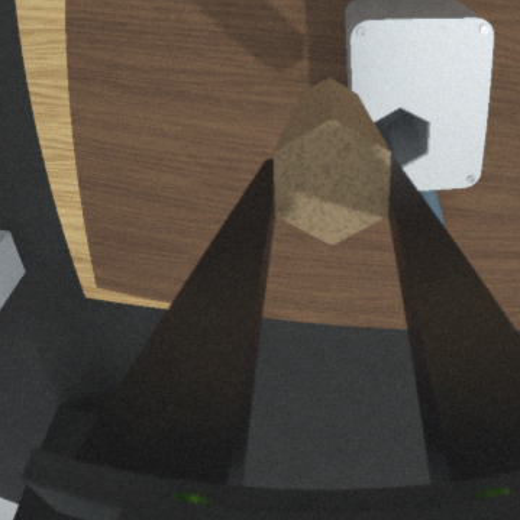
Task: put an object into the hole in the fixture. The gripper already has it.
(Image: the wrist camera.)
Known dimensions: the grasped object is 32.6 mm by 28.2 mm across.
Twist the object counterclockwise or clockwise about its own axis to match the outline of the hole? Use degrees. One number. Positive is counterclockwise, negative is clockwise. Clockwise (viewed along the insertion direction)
+3

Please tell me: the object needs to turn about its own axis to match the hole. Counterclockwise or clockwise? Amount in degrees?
3° counterclockwise

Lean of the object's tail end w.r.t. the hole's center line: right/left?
Right

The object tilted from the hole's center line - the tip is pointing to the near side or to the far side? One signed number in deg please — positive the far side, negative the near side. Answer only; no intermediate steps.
+14

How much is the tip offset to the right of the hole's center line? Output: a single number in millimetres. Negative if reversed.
-33

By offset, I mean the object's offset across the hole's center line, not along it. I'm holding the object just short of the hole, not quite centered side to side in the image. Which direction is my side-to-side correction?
Rightward.

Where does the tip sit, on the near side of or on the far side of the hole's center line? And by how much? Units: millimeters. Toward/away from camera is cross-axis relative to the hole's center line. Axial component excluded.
29 mm to the near side

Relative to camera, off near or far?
Near

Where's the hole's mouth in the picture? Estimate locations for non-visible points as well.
[399, 139]

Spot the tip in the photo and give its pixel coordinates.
[328, 110]

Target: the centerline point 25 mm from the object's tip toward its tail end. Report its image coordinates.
[329, 119]

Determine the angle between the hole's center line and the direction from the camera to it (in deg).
28

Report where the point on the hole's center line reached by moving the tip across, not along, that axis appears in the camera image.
[402, 148]

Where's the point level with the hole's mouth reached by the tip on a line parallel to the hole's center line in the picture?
[328, 102]
